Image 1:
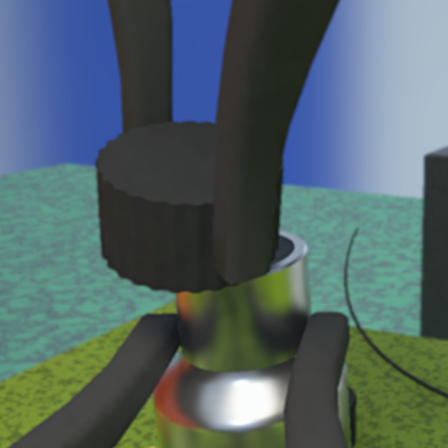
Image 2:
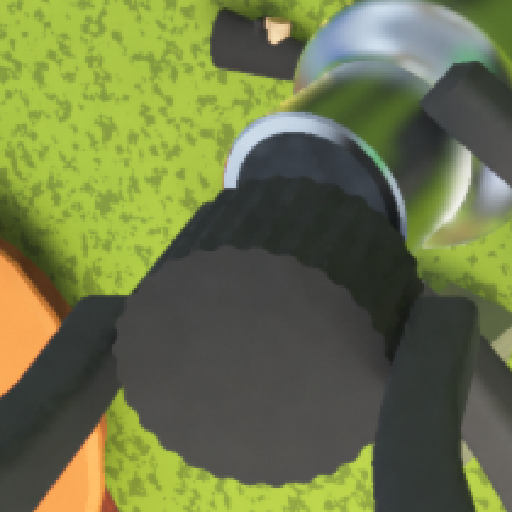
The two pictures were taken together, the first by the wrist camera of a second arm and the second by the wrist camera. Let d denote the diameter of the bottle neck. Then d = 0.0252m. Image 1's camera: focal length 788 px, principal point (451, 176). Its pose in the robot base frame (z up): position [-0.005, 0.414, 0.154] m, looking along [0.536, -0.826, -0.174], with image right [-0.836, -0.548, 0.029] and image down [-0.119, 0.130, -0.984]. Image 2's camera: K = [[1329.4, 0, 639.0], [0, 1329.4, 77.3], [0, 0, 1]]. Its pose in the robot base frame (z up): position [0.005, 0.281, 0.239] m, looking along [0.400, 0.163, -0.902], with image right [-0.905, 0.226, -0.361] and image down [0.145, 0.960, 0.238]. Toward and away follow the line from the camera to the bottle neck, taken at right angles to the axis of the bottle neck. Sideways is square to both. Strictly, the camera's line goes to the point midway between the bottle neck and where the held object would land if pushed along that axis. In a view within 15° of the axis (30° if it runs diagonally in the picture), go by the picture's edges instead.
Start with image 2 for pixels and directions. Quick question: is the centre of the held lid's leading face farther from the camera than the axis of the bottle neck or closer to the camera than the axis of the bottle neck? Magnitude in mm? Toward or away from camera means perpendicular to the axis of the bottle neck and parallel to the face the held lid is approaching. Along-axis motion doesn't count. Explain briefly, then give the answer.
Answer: Image 2: leading end at (298, 290), bottle neck at (311, 210)
Image 1: leading end at (192, 242), bottle neck at (240, 251)
Let g be the gap along the axis, d the offset away from image 2's camera, and s the offset downward in image 2
s ≈ 6.3 mm
In image 2 it looks 7.2 mm out along the axis: 0.66 g + 0.75 d - 0.02 s = 7.2
In image 1 it looks 2.6 mm out along the axis: 0.93 g + 0.14 d - 0.33 s = 2.6
Solving: g = 4.1 mm, d = 6.2 mm
Answer: farther, 6.2 mm

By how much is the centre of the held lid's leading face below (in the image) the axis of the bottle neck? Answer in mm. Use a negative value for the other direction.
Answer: 6.3

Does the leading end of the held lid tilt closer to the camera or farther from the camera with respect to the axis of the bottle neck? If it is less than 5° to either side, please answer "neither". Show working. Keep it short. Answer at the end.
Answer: Leading end at (298, 290)
10 mm back along its center line: (273, 335)
If it were straight, that would be at (251, 333)
The difference has a component of 12.1 px closer to the camera
At about 6.47 px/mm, that's 12.1 / 6.47 = 1.9 mm
Its rear end leans asin(1.9 / 10) = 11° that way, so its leading end points farther from the camera
Answer: farther
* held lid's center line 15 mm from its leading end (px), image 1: (193, 170)
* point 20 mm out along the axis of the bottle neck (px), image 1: (230, 149)
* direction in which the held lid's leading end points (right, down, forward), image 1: [-0.16, 0.87, 0.46]
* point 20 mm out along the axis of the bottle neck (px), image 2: (213, 291)
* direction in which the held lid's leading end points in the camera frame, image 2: [0.05, -0.36, 0.93]
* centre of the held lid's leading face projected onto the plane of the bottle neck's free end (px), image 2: (316, 274)
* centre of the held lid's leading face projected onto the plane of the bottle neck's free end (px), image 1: (195, 262)

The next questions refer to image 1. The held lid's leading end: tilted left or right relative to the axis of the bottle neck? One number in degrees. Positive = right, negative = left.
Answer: -6

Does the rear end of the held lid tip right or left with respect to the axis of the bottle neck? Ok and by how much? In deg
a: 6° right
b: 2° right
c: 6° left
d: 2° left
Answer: a

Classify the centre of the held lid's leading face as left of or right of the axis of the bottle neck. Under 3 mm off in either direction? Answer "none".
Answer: left

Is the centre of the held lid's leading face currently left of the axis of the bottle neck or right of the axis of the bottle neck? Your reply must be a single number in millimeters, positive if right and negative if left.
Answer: -8.2
